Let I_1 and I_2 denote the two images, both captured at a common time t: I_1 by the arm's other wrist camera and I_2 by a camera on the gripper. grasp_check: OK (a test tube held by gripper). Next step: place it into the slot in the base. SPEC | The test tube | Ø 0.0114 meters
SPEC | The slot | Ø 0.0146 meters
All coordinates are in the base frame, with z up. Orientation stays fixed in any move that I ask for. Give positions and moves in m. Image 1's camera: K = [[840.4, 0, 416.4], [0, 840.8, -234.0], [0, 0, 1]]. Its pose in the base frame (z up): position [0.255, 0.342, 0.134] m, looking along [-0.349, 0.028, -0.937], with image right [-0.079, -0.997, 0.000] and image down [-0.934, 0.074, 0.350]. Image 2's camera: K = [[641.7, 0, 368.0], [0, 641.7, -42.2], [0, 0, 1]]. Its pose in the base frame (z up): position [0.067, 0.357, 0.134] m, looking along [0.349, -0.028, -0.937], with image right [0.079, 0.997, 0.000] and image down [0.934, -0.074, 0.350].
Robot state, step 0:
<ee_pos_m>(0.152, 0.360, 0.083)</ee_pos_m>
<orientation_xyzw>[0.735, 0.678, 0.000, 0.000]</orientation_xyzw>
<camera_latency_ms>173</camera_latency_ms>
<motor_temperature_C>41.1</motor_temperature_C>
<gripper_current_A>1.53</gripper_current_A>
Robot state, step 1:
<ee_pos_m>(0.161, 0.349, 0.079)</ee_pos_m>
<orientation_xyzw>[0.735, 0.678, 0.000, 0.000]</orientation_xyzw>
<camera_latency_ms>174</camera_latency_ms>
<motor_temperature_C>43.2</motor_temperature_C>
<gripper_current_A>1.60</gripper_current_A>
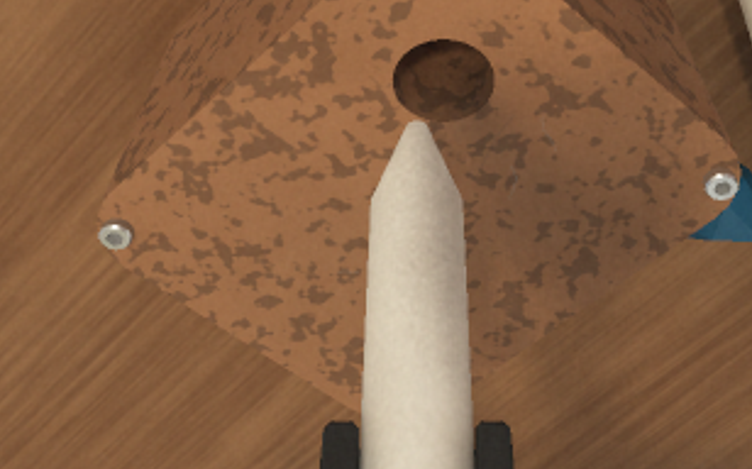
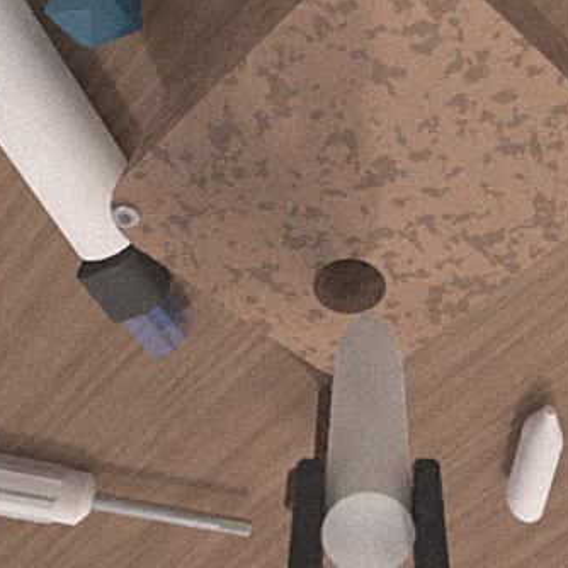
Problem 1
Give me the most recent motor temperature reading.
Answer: 43.2 C

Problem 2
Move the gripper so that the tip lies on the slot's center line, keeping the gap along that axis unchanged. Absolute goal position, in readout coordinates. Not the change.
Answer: (0.162, 0.345, 0.079)

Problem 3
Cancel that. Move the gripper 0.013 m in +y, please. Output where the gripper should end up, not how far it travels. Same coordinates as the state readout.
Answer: (0.161, 0.362, 0.079)
